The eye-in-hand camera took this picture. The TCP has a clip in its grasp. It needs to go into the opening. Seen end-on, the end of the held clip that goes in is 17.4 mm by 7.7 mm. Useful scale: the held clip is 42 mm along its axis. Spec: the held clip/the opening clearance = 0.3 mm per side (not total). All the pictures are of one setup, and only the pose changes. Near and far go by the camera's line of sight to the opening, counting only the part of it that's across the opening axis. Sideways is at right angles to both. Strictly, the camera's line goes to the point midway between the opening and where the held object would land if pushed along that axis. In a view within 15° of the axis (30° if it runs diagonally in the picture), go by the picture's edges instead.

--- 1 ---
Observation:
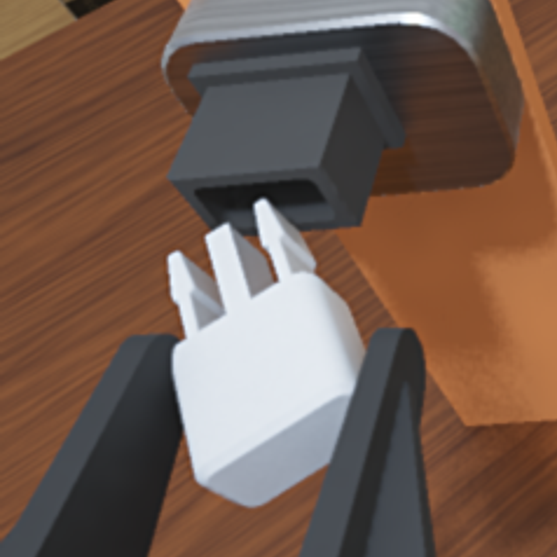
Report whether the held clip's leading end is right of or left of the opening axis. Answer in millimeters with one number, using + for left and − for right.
+1.8

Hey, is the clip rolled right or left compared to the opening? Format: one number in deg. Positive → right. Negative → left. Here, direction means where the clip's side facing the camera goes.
-9.9

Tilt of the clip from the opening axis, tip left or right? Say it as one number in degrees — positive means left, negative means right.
+19.2

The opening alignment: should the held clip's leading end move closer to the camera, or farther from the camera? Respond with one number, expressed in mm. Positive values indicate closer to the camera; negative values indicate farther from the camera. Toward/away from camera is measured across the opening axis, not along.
+4.6

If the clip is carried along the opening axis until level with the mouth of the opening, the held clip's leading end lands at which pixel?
[246, 218]

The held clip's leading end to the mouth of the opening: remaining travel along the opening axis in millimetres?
5.4 mm

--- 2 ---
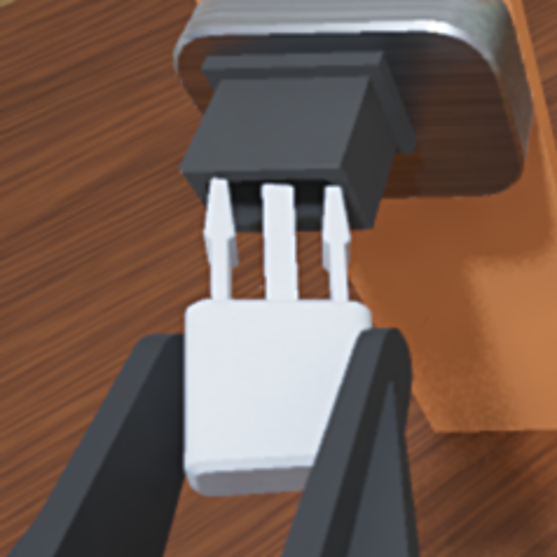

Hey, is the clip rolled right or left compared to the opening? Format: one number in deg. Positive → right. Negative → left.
+22.7

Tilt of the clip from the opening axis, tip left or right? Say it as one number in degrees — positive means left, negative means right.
+16.2

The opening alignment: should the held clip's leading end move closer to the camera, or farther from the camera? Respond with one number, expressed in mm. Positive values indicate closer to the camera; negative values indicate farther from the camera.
-3.3

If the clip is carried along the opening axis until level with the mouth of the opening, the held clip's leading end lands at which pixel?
[283, 187]

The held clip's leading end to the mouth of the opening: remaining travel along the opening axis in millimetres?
2.6 mm

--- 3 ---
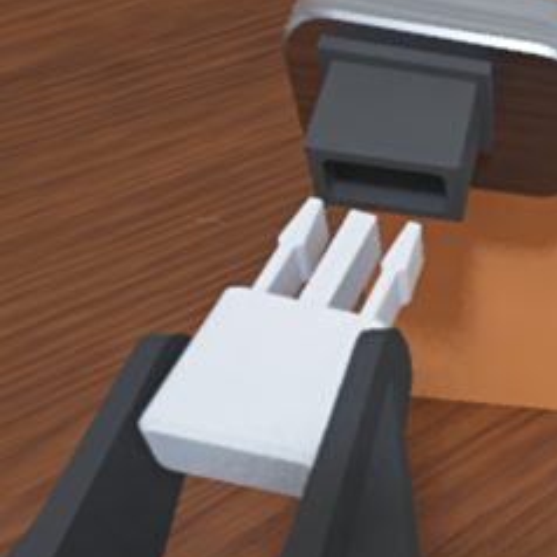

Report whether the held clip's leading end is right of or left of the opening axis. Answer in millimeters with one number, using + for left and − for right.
+0.8

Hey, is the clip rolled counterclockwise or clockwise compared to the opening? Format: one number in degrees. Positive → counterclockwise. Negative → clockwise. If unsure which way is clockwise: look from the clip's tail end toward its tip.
-0.3

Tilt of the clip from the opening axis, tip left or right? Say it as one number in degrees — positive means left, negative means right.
-9.6

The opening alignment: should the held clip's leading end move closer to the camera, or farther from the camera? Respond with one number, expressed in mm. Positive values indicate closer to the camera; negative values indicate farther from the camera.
-3.0

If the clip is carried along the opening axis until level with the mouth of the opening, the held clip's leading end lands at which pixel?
[384, 172]

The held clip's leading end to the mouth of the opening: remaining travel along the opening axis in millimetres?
12.3 mm

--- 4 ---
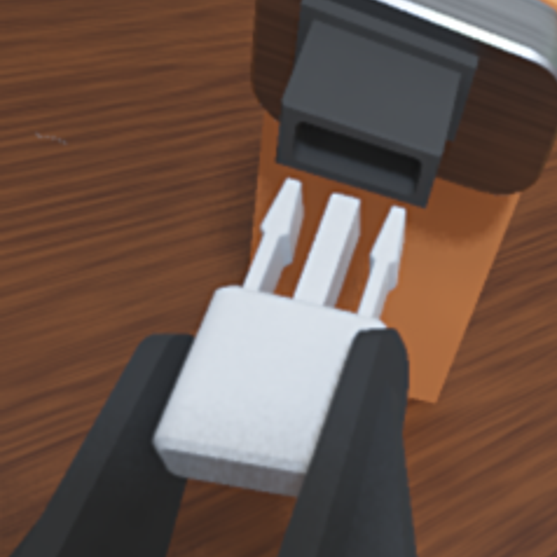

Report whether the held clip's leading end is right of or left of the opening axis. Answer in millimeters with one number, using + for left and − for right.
-0.6

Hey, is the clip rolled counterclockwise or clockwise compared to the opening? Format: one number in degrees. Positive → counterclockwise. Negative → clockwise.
+6.9

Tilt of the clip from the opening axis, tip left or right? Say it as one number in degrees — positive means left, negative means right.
-2.1

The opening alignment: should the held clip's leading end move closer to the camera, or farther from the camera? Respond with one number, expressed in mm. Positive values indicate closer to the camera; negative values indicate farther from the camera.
-2.0

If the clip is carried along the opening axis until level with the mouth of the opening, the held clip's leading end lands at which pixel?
[365, 152]

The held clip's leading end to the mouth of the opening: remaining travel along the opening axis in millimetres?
12.5 mm

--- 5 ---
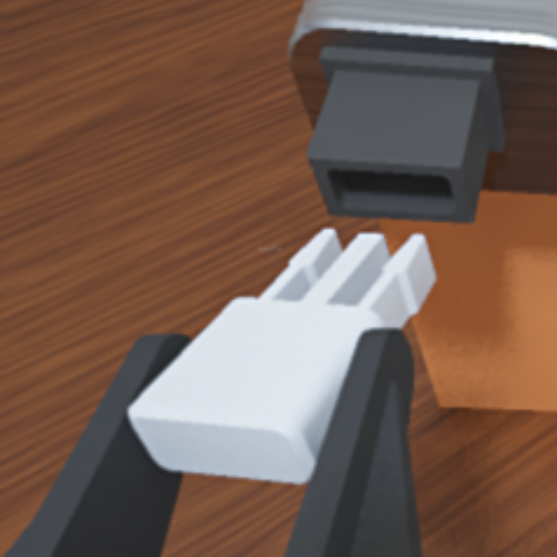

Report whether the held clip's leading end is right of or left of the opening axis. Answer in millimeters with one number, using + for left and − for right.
-0.6

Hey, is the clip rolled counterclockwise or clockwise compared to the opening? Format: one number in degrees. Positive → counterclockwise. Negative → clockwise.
+7.8

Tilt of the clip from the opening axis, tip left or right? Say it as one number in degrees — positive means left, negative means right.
-15.5

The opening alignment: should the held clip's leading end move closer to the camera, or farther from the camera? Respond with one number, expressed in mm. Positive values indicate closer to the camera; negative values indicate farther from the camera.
+1.7

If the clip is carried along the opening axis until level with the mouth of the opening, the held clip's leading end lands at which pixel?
[395, 200]

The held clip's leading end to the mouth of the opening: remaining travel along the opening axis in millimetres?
11.3 mm
